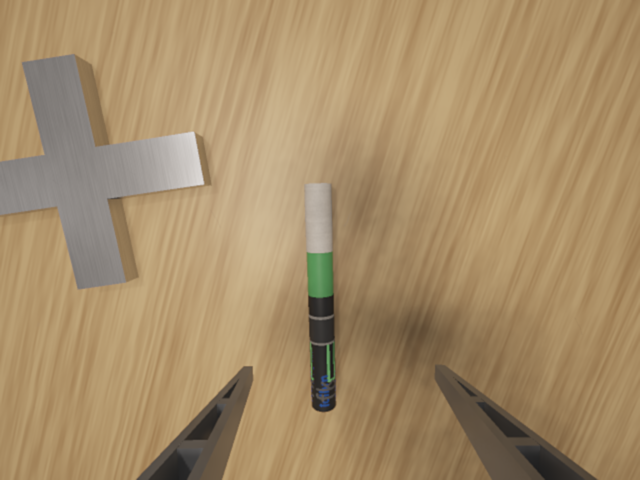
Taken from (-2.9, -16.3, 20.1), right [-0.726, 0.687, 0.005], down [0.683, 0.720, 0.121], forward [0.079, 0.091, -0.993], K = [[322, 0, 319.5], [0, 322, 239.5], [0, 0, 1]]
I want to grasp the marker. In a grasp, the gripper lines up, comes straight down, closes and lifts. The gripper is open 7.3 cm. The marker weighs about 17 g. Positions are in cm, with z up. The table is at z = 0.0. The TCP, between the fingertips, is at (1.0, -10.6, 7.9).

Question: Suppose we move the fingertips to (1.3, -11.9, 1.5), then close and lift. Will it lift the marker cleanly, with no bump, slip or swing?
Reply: No

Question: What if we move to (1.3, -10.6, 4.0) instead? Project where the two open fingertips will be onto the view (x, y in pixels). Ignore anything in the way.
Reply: (264, 337) and (404, 336)

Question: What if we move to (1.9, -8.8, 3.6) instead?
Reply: (281, 364) and (416, 363)
